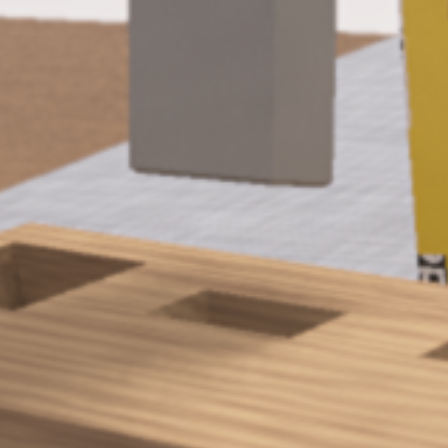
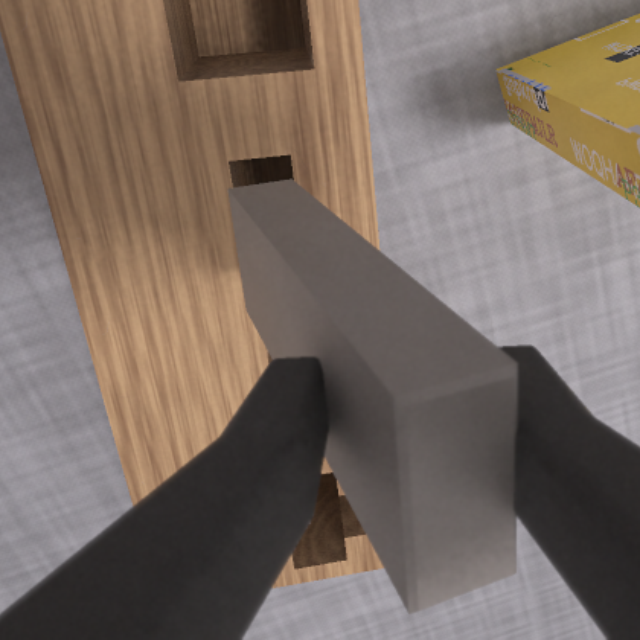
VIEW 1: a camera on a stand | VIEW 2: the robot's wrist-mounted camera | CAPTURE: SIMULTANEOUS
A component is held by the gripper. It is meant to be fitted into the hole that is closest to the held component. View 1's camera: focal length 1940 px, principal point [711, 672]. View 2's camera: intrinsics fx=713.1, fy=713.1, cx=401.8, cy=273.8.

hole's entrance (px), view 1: [246, 313]
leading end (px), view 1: [230, 180]
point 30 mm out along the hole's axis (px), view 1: [218, 76]
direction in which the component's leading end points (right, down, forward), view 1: [-0.07, 0.96, 0.25]
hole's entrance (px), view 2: [268, 215]
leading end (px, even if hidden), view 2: [267, 244]
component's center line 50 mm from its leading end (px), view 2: [357, 359]
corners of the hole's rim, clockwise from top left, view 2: [228, 161], [290, 154], [305, 265], [247, 272]
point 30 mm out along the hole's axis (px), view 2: [267, 271]
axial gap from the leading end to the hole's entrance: 17 mm
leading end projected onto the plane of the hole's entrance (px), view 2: [268, 215]
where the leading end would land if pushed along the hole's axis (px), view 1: [246, 313]
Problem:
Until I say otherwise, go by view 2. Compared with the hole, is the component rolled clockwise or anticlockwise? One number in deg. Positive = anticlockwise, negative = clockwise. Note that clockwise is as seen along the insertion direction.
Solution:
-1
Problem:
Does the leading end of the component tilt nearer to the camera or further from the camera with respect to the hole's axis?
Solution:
further
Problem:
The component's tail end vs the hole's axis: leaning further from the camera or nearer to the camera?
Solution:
nearer
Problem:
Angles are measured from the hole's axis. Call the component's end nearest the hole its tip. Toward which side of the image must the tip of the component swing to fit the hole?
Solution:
Right
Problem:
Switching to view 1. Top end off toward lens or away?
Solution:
away
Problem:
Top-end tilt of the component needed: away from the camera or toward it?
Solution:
The top end needs tilting 11° toward the camera.
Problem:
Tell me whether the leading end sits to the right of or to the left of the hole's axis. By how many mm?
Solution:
0 mm
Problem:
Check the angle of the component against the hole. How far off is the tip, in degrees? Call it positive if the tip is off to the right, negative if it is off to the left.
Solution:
-7°
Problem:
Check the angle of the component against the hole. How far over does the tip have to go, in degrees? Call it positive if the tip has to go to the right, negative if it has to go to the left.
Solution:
+7°
